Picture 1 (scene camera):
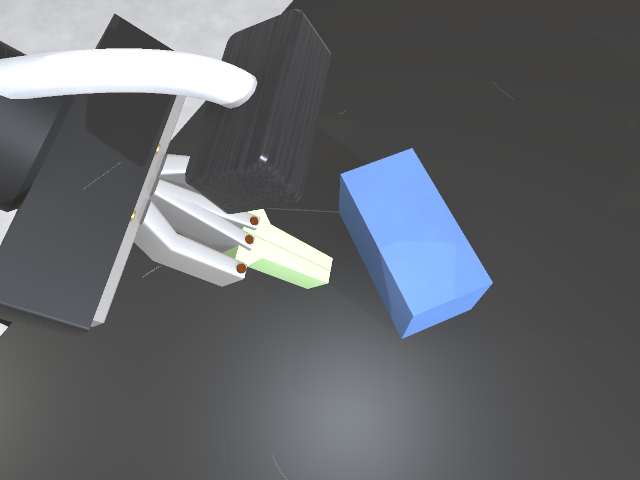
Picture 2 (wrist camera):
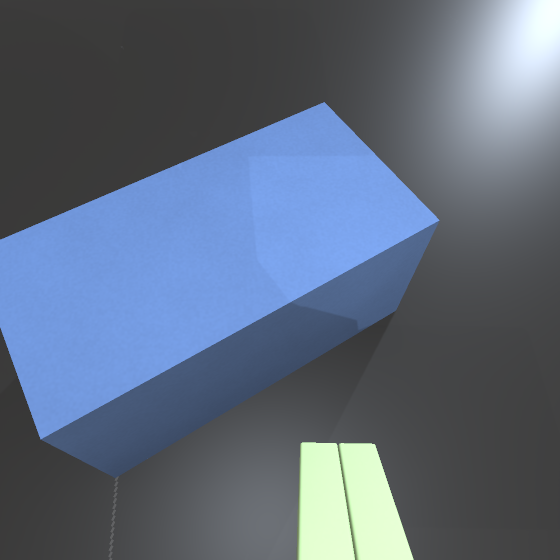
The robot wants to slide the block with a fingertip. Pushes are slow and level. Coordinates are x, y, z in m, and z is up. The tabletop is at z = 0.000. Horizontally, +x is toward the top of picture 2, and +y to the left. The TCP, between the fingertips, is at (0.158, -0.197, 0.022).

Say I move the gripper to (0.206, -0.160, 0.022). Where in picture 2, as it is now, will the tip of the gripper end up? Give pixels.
(178, 277)

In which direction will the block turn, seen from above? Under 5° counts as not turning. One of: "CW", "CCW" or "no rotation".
CW

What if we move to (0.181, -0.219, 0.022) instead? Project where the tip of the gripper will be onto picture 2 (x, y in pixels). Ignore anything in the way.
(422, 371)

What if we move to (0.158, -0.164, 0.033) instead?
(159, 472)
